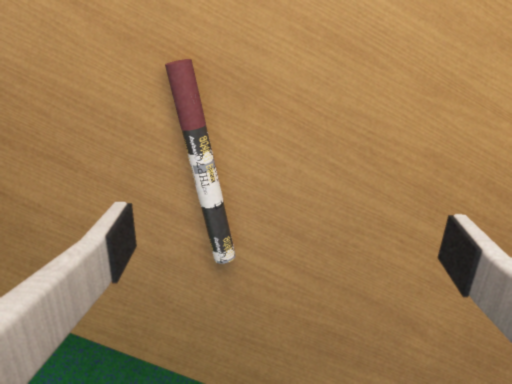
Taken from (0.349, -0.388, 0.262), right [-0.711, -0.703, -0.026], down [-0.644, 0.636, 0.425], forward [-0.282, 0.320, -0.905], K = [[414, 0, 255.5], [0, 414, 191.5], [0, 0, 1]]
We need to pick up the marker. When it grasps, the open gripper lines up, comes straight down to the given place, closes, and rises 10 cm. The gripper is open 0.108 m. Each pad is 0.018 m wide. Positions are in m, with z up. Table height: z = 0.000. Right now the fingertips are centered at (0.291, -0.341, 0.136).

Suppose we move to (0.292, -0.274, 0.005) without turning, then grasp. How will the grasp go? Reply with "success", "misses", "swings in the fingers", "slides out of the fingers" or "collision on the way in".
success
